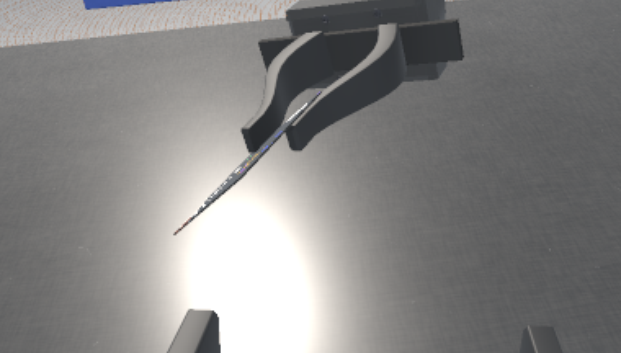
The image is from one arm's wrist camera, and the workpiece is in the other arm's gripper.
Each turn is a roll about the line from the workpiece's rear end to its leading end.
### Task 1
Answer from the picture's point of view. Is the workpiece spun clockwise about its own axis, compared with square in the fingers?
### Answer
No

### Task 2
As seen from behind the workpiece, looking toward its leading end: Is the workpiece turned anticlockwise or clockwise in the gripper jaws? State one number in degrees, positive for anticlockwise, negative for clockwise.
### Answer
-31

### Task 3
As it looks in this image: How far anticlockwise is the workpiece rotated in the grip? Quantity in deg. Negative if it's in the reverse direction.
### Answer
31

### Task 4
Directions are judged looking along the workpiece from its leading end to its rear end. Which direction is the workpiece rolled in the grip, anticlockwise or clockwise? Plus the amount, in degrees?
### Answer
Anticlockwise, 31°
